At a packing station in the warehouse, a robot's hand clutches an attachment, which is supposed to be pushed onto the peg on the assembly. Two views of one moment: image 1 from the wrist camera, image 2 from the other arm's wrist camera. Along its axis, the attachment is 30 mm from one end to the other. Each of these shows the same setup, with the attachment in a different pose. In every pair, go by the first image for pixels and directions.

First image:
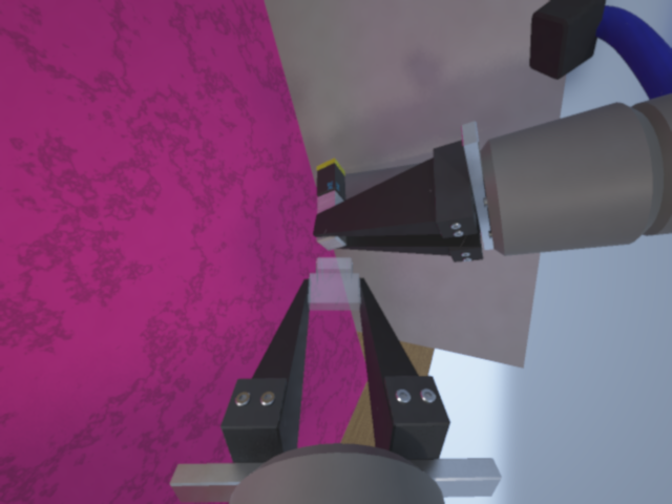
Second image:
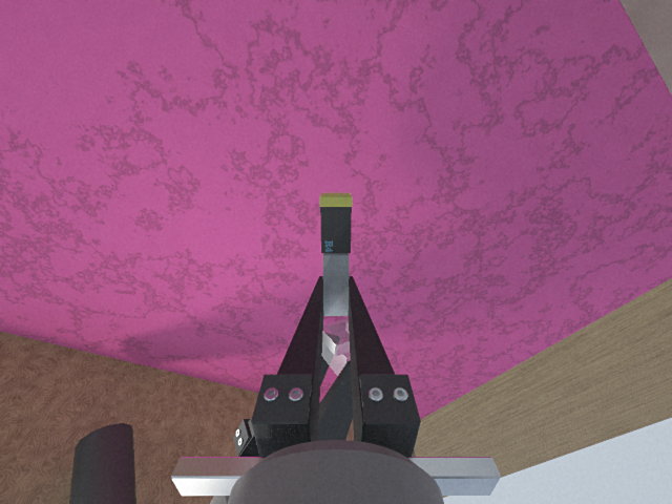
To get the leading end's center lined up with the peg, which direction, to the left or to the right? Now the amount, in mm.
Left, 1.8 mm
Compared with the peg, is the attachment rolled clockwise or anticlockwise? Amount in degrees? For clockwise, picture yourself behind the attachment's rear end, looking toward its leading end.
Clockwise, 30.5°
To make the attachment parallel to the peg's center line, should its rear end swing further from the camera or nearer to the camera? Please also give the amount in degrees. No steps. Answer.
Further, 4.5°
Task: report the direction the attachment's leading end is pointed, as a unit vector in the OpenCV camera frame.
[0.00, -0.83, 0.56]
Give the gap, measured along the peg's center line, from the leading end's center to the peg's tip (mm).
16.0 mm

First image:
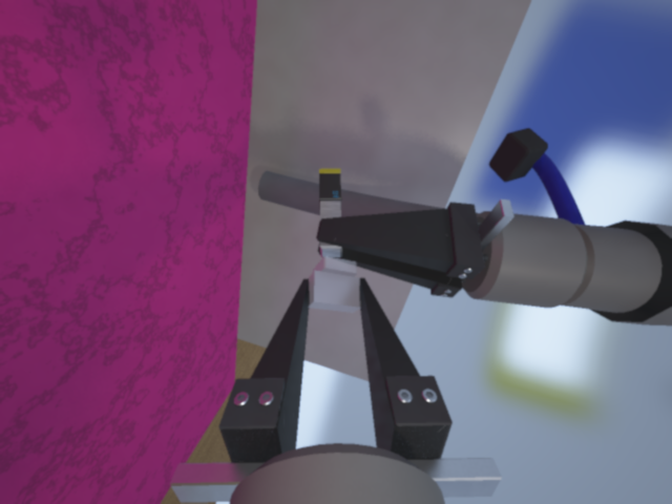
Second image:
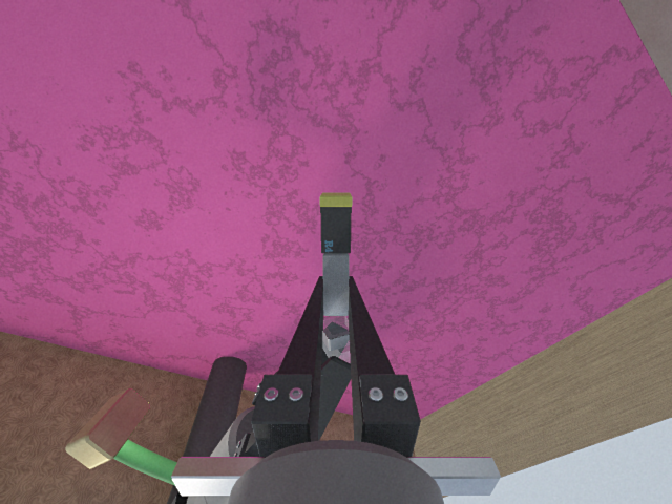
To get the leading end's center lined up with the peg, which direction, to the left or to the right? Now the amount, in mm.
Left, 1.8 mm
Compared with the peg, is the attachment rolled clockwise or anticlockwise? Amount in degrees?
Clockwise, 23.3°
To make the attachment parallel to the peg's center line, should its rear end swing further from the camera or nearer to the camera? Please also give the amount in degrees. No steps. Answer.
Nearer, 1.1°
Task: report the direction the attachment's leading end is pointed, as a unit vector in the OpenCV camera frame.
[-0.01, -0.87, 0.49]
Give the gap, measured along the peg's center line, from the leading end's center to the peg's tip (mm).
9.7 mm

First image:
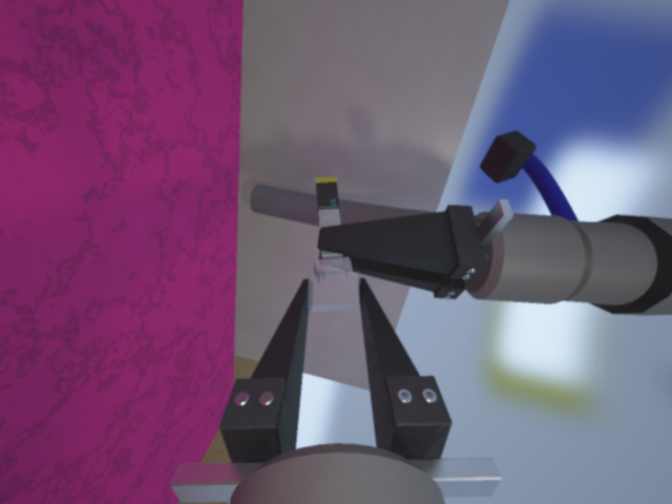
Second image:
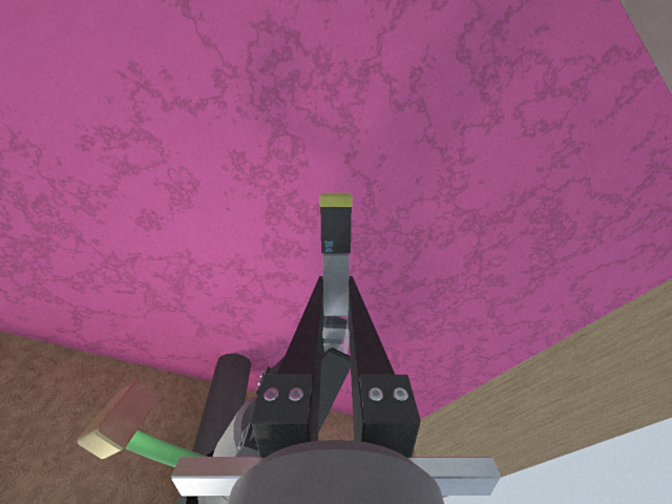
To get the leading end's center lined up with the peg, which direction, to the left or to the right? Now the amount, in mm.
Left, 0.5 mm
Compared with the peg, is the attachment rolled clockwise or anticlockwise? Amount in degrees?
Anticlockwise, 8.7°
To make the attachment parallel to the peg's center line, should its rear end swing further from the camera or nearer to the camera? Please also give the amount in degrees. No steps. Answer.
Nearer, 2.9°
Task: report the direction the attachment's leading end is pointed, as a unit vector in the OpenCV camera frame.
[-0.01, -0.87, 0.49]
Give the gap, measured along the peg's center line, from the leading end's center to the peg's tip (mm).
4.0 mm

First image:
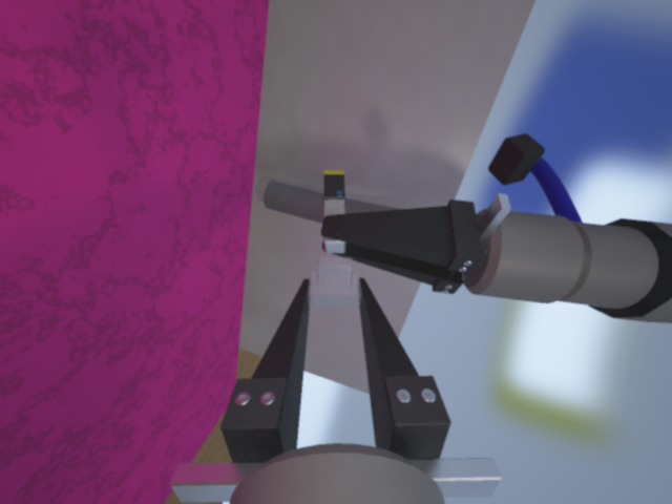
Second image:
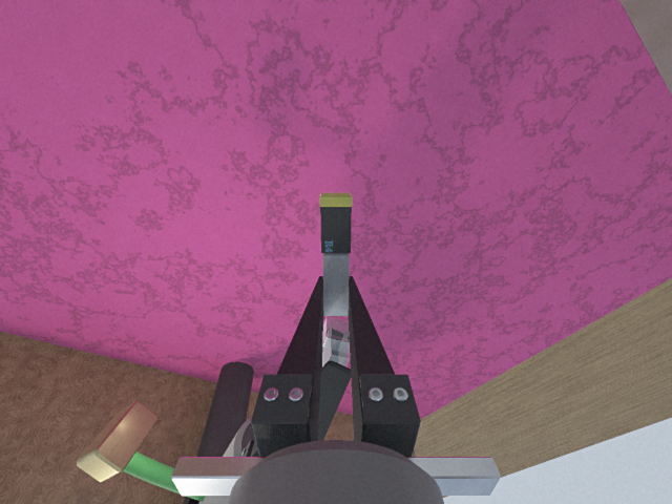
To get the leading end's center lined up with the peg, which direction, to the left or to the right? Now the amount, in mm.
Right, 0.4 mm
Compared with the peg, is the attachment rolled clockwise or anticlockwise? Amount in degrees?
Clockwise, 1.9°
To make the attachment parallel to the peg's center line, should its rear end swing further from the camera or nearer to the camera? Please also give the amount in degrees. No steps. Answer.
Further, 17.3°
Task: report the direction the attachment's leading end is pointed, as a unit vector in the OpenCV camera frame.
[0.01, -0.63, 0.77]
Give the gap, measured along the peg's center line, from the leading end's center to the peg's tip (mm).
15.3 mm

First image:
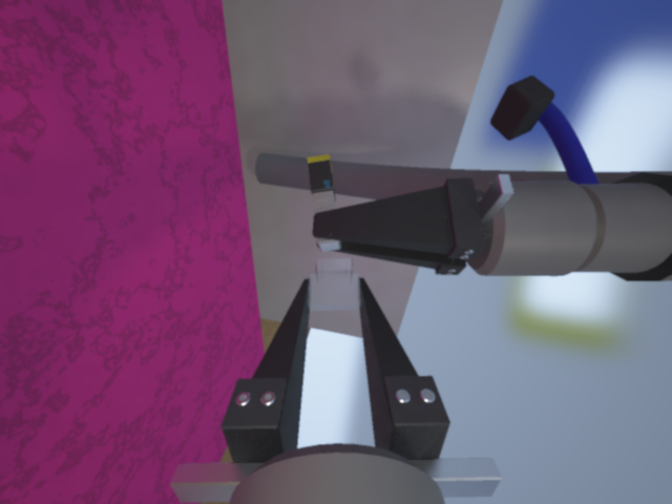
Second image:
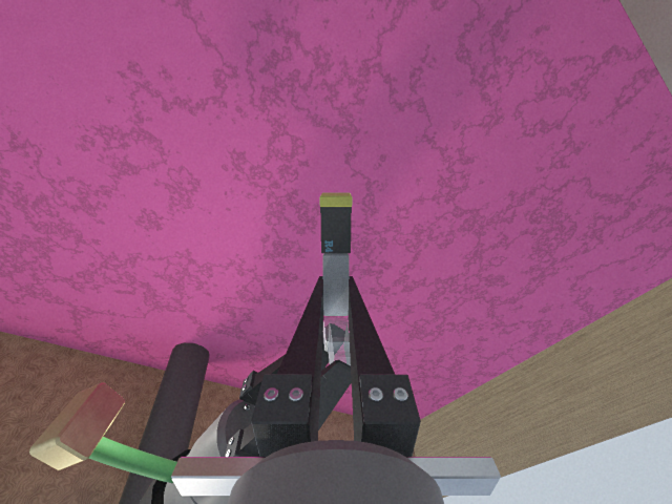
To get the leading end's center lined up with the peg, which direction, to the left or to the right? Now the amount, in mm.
Left, 1.4 mm
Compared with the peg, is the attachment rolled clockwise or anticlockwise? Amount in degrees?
Clockwise, 6.2°
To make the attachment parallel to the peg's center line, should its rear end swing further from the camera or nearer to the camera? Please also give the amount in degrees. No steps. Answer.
Further, 5.7°
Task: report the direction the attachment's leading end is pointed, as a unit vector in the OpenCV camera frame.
[-0.01, -0.87, 0.49]
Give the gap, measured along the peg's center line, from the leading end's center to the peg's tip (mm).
13.5 mm

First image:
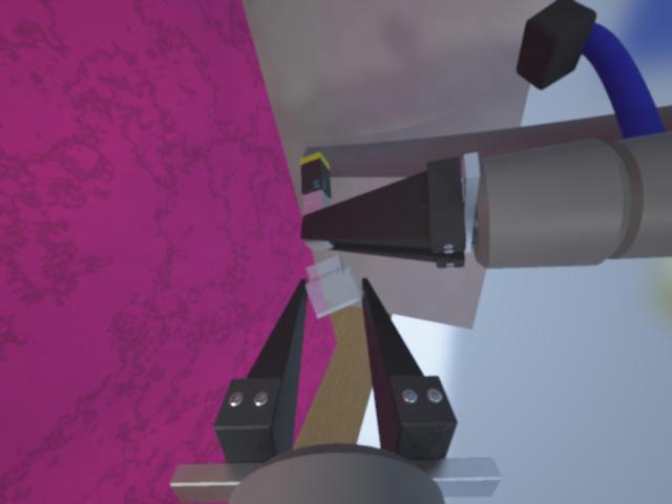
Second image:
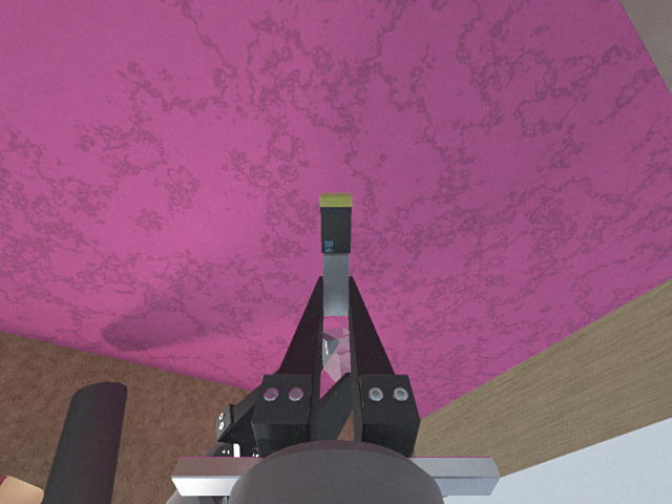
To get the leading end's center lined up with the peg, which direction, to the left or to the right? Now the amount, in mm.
Left, 1.8 mm
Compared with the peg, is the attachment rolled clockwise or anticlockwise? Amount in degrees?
Clockwise, 23.9°
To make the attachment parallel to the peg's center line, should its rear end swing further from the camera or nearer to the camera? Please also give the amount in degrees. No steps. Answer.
Further, 3.2°
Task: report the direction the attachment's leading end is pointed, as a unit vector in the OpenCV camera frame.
[-0.39, -0.84, 0.38]
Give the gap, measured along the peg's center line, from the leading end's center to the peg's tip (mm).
15.8 mm
